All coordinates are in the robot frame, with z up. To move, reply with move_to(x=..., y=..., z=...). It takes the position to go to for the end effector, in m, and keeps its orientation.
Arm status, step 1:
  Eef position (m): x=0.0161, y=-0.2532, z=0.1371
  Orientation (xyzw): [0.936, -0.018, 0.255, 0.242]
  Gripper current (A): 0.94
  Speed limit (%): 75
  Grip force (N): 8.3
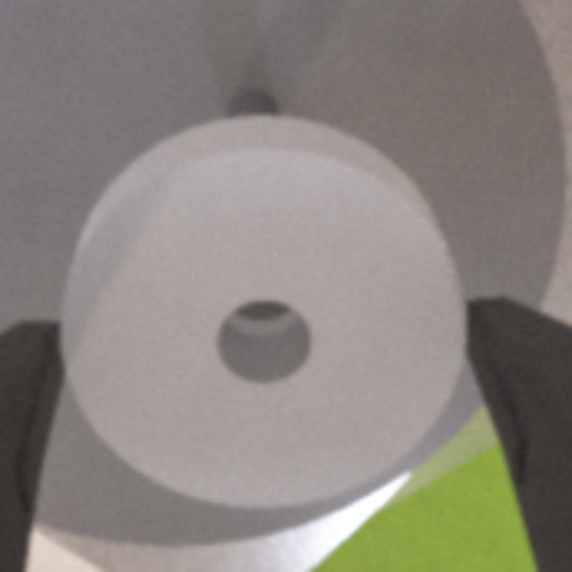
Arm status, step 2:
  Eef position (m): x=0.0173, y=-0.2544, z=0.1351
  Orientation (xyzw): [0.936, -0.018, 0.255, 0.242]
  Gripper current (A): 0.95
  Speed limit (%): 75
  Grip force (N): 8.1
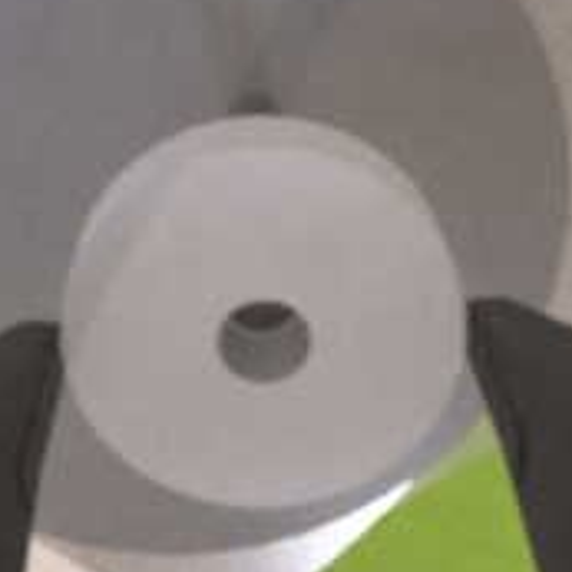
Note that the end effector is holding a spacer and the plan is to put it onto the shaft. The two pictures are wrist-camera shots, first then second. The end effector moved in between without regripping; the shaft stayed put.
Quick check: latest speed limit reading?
75%
